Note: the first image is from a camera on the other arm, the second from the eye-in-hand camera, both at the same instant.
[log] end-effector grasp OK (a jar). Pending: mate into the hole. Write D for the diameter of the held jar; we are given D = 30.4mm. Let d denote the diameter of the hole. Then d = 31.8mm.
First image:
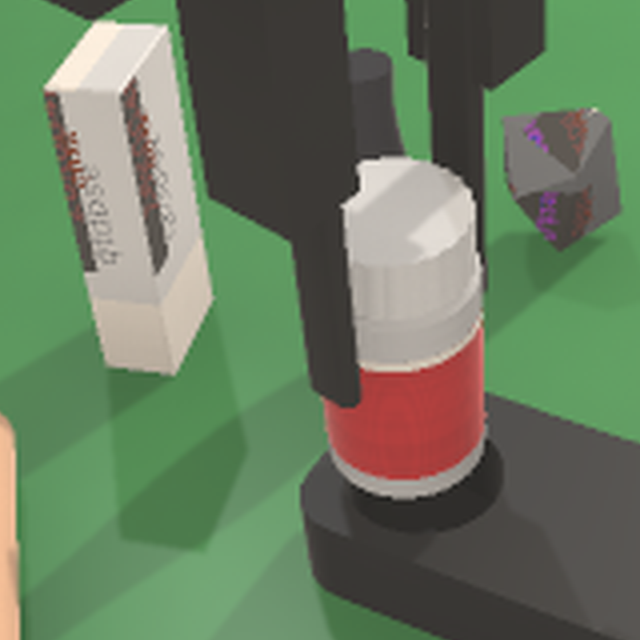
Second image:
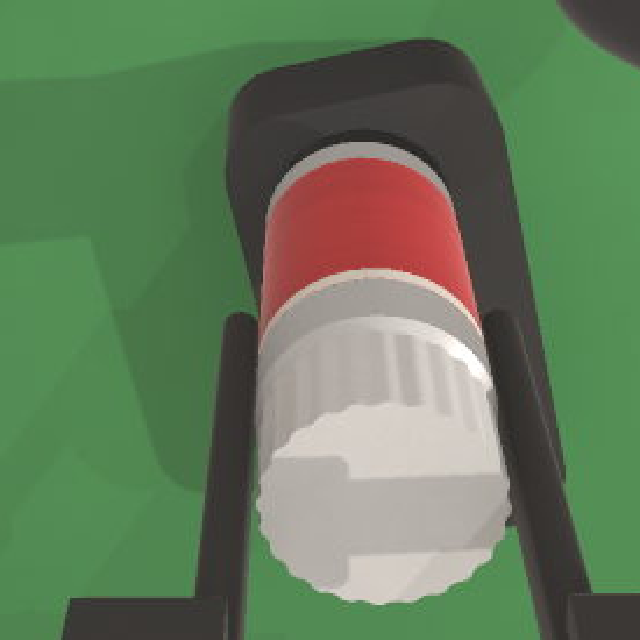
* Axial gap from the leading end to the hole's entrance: 6.9 mm
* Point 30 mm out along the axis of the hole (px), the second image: x=378, y=321
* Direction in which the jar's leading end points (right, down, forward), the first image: [0.01, 0.71, 0.71]
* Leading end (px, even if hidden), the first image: x=407, y=444
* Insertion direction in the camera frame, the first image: [0.02, 0.75, 0.67]

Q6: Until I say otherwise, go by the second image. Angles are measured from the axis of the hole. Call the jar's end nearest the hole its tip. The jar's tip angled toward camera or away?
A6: toward

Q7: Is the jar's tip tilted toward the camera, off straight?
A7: Yes.
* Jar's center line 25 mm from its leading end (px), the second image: x=367, y=315
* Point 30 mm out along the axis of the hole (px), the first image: x=416, y=361
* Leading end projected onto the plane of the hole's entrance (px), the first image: x=409, y=468
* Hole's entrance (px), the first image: x=424, y=473

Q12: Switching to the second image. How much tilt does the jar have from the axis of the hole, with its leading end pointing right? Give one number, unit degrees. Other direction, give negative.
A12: 3

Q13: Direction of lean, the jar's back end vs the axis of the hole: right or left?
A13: Left
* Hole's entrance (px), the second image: x=360, y=215

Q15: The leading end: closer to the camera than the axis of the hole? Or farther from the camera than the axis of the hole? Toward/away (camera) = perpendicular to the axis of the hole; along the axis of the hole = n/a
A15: Closer

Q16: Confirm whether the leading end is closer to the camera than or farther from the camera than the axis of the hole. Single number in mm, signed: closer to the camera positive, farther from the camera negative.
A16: 3.3
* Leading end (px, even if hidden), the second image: x=360, y=219
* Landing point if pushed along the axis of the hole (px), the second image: x=356, y=198
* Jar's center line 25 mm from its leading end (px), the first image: x=400, y=353
